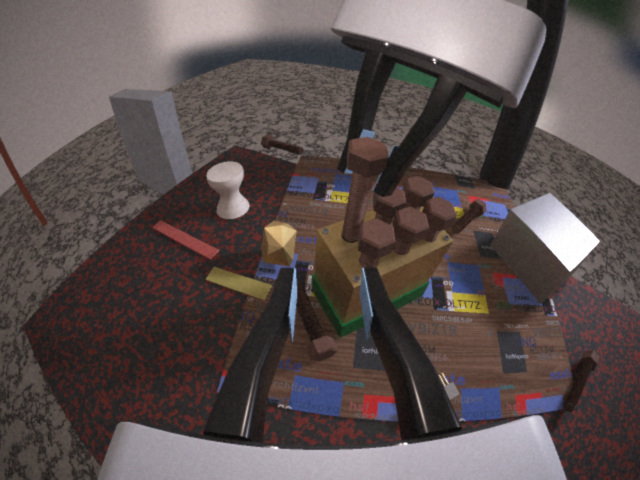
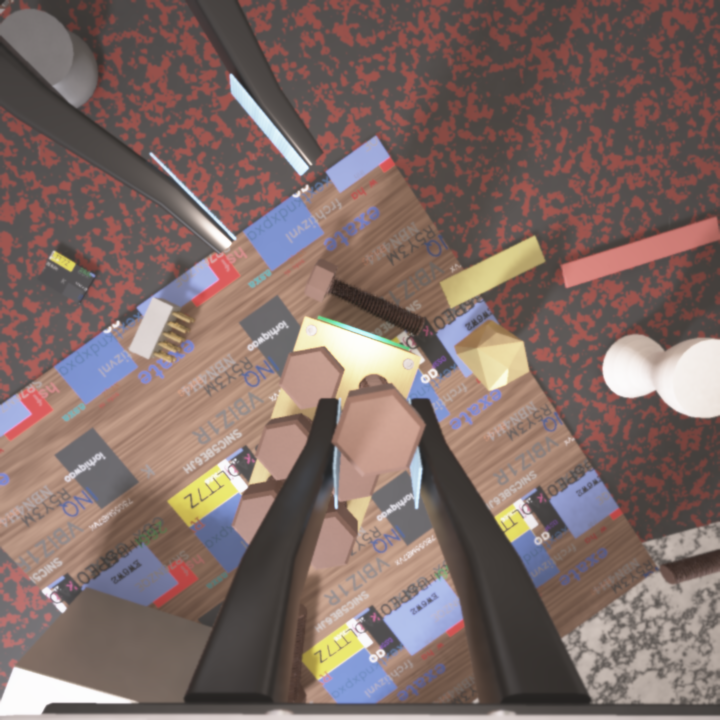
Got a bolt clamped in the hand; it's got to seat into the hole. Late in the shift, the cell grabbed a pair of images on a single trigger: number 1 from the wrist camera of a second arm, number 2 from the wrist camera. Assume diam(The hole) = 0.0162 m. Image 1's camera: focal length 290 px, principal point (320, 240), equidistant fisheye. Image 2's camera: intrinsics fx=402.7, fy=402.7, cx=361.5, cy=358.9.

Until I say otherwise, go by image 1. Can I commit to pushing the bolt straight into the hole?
Yes. It's lined up and straight, so guide it straight in.
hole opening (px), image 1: (350, 235)
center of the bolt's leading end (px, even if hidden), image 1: (350, 234)
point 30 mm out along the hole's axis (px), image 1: (355, 210)
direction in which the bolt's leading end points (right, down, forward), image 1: [-0.06, 0.62, 0.78]
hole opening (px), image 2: (373, 388)
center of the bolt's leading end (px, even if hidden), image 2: (373, 388)
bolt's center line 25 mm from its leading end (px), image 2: (374, 397)
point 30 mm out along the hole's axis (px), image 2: (375, 398)
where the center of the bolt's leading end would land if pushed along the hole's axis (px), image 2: (373, 388)
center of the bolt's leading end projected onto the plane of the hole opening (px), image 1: (350, 235)
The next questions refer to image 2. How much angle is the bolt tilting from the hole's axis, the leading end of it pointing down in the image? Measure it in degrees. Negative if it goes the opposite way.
0
